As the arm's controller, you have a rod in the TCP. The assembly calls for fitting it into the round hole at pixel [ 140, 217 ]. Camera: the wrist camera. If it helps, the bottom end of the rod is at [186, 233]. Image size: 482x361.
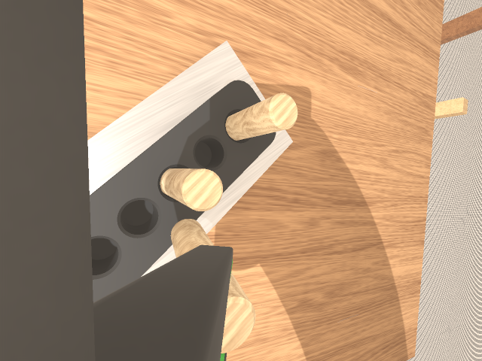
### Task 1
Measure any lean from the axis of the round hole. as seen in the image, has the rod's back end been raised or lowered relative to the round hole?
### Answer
it's been lowered.

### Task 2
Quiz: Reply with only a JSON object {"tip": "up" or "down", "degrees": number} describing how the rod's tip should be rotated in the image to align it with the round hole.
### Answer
{"tip": "down", "degrees": 6.7}

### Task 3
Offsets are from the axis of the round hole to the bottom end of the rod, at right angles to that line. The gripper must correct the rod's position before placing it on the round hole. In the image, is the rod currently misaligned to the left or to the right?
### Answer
To the right

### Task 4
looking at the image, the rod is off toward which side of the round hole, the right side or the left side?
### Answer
the right side

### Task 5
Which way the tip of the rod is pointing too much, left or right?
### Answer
It points too much to the right.

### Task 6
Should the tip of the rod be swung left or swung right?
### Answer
It should be swung left.

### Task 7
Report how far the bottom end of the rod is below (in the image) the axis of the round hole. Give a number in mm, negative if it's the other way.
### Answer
7

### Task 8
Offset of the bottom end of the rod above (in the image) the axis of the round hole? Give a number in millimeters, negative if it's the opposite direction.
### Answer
-7
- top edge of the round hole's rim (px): [139, 200]
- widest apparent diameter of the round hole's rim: 39 px
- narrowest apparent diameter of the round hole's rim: 34 px
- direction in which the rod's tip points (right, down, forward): [-0.39, -0.15, 0.91]

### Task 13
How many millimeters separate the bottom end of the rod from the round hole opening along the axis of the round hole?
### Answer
Hard to tell from nearly end-on: probably 5 to 17 mm. A side view would help.
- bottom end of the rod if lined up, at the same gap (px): [141, 221]
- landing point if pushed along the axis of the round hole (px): [182, 229]
